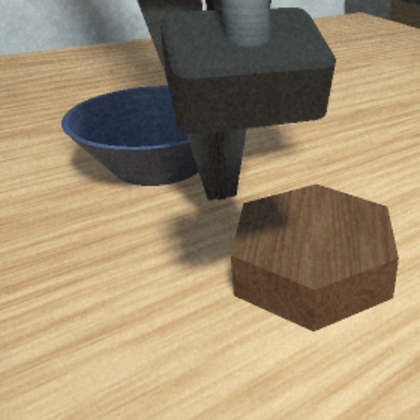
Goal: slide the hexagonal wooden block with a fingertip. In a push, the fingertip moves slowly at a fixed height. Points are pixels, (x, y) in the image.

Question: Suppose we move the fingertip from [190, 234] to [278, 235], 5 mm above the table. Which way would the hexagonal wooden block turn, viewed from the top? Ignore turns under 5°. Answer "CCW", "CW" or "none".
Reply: CW
